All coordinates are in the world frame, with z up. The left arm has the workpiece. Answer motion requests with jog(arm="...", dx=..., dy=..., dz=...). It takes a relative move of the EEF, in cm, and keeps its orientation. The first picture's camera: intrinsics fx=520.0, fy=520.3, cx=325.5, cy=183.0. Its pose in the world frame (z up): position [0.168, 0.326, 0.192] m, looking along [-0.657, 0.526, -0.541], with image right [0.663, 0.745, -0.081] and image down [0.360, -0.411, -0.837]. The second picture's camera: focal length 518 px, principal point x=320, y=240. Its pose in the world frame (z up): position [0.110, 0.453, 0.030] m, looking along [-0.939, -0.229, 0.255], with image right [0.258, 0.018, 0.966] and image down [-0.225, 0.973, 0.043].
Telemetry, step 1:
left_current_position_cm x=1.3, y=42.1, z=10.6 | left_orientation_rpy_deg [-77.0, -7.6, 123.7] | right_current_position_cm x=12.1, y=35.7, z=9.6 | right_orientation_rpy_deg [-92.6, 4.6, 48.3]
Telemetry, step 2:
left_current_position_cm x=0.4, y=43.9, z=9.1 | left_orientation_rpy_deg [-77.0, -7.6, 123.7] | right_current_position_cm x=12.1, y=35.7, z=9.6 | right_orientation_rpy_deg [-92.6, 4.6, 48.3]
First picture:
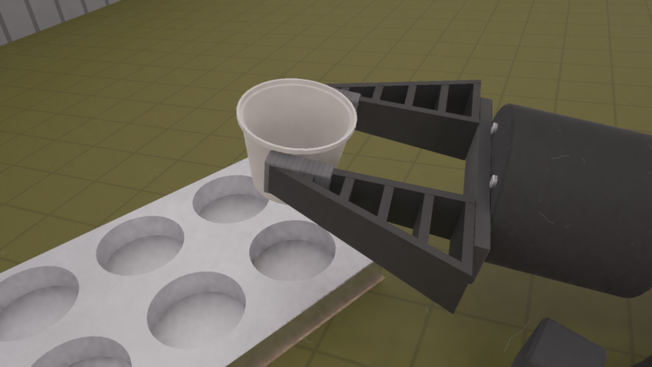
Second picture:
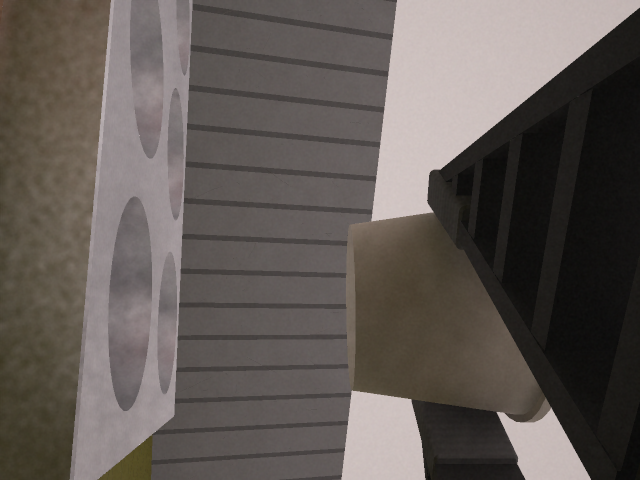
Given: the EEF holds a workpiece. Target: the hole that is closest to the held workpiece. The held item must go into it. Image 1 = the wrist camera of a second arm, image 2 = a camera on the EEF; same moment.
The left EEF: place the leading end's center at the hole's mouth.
jog(arm="left", dx=-0.7, dy=-0.1, dz=-4.6)

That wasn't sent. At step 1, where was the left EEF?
x=1.3, y=42.1, z=10.6
